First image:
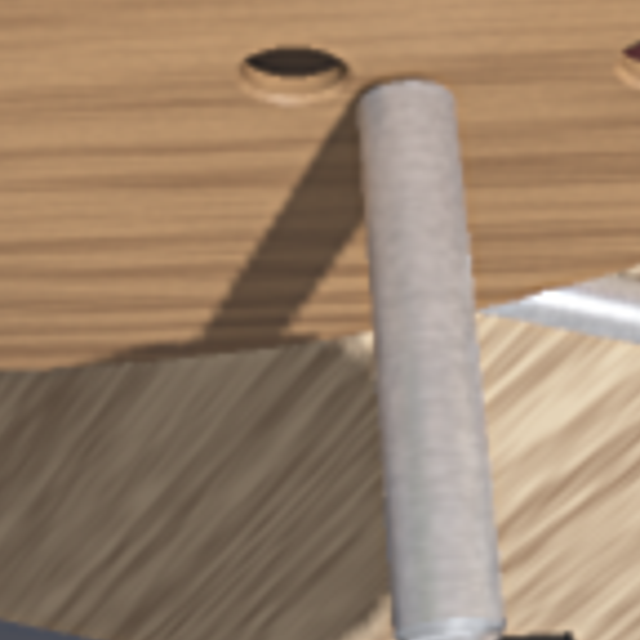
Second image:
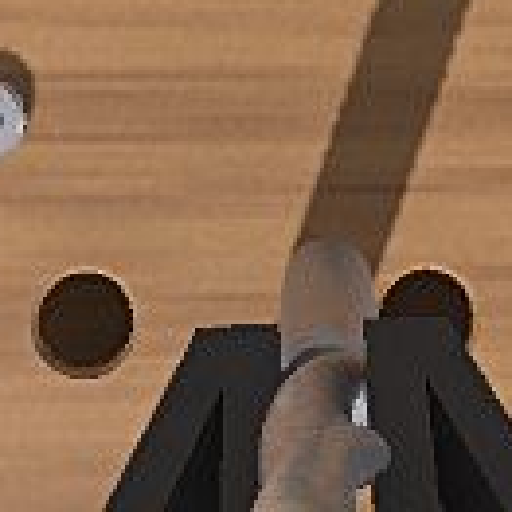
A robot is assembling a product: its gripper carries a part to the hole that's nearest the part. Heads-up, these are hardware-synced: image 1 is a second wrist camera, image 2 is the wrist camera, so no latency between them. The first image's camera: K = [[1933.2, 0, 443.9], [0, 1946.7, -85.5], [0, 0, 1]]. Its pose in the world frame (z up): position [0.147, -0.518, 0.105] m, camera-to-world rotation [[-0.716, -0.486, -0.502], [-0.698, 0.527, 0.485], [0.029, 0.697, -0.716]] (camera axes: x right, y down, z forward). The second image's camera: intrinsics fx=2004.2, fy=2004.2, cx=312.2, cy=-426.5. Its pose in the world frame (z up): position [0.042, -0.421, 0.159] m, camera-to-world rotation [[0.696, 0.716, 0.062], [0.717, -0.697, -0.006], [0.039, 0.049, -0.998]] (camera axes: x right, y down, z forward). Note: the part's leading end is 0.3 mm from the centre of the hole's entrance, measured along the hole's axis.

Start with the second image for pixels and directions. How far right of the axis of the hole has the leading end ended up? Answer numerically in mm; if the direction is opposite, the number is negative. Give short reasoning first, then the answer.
Leading end at (328, 282), hole at (427, 319)
Gap along the axis ≈ 0.3 mm
Pushed straight in, it lands at (327, 281)
Its miss has a component of 99.4 px left
Scale that way ≈ 15.1 px/mm
Offset = 99.4 / 15.1 = 6.6 mm
So: -6.6

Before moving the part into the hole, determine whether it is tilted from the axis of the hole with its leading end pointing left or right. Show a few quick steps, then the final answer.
Leading end at (328, 282)
30 mm back along its center line: (325, 386)
If it were straight, that would be at (356, 387)
The difference has a component of 30.2 px left
At about 19.49 px/mm, that's 30.2 / 19.49 = 1.5 mm
Its tail end leans asin(1.5 / 30) = 3° that way, so its leading end points right
So: right

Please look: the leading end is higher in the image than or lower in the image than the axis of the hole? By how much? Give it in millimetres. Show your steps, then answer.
Leading end at (328, 282), hole at (427, 319)
Gap along the axis ≈ 0.3 mm
Pushed straight in, it lands at (327, 281)
Its miss has a component of 38.5 px up in the image
Scale that way ≈ 15.84 px/mm
Offset = 38.5 / 15.84 = 2.4 mm
So: higher, 2.4 mm
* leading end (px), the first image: (405, 96)
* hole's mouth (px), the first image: (293, 76)
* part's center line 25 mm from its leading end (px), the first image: (439, 514)
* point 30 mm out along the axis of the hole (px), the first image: (287, 601)
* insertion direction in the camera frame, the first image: [-0.03, -0.84, 0.55]
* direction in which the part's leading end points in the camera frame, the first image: [-0.08, -0.83, 0.55]
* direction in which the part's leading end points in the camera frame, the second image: [0.01, 0.17, 0.99]
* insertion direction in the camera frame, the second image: [-0.04, 0.17, 0.98]
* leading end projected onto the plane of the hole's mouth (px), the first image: (405, 92)
